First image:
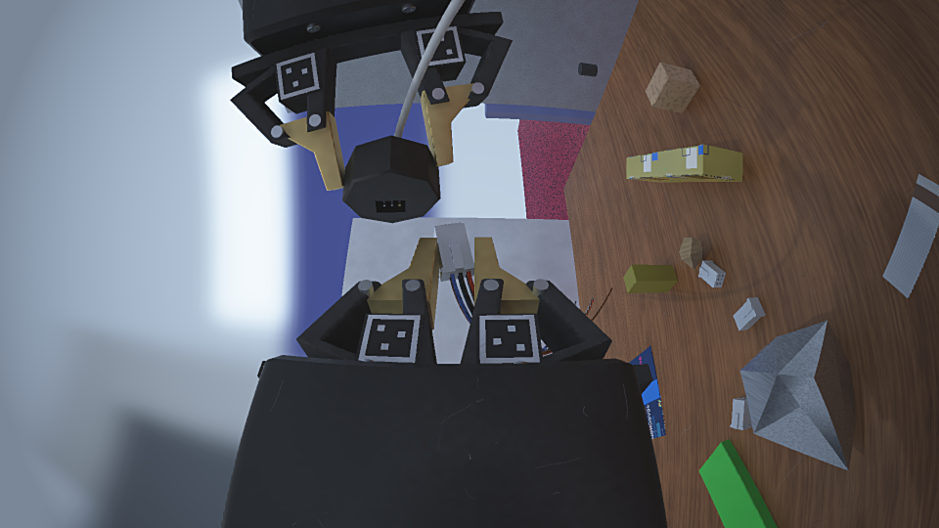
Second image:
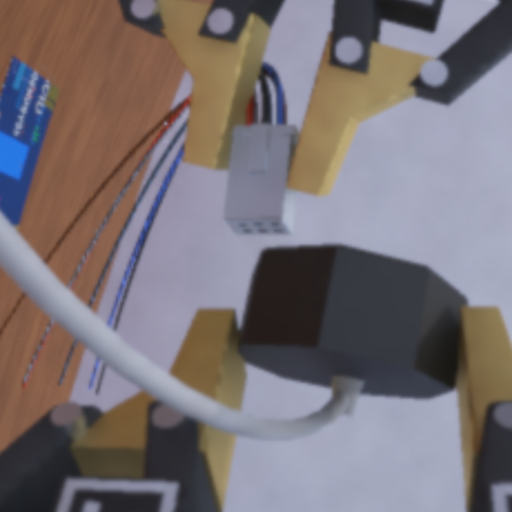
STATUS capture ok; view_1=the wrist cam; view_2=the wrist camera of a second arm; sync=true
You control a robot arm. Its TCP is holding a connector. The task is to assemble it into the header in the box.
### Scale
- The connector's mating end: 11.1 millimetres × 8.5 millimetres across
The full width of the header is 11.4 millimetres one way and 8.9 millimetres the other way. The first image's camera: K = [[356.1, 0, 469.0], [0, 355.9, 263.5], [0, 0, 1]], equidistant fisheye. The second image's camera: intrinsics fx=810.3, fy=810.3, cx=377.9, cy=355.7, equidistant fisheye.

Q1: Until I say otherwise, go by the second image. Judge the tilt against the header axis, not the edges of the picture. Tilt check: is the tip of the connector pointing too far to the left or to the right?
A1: right
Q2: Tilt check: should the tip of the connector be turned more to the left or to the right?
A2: left
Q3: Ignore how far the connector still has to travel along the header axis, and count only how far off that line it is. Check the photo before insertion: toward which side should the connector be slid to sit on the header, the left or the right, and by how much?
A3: The right, 20.6 mm
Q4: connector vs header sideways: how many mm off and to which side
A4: 20.6 mm, left
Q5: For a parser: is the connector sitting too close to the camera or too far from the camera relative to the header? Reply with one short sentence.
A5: It is too far from the camera.
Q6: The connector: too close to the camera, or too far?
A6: Too far
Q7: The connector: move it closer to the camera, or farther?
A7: Closer
